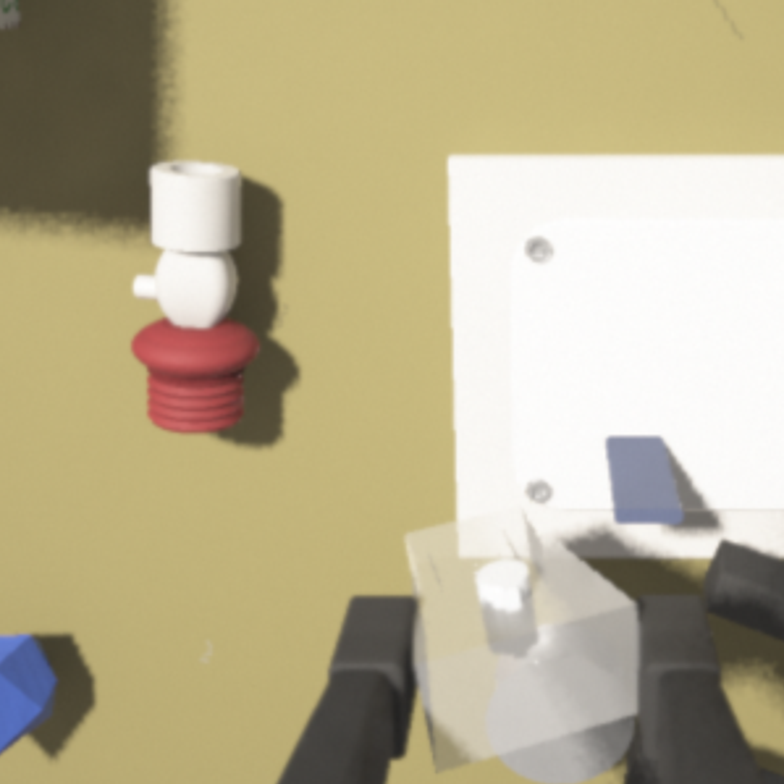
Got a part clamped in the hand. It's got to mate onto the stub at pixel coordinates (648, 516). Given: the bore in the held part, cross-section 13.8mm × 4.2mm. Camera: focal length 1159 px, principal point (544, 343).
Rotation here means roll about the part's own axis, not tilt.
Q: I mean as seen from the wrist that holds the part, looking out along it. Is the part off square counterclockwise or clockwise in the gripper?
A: counterclockwise
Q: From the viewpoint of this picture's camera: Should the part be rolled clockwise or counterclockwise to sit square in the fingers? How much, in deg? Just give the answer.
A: 7° clockwise
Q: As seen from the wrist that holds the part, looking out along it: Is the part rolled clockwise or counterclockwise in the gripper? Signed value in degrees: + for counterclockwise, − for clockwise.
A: 7
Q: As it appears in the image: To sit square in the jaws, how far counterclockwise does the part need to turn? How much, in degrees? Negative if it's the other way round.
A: -7
